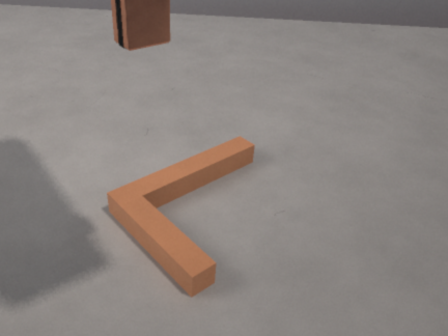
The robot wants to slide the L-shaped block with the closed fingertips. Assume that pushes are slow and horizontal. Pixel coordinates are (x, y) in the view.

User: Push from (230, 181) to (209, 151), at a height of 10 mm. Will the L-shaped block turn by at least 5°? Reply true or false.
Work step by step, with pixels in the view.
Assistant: In the view, it goes mostly up.
The center of mass is at (179, 198).
The push's line passes right of the center of mass.
Pushing up, right of the center of mass, turns it counterclockwise.
Answer: true
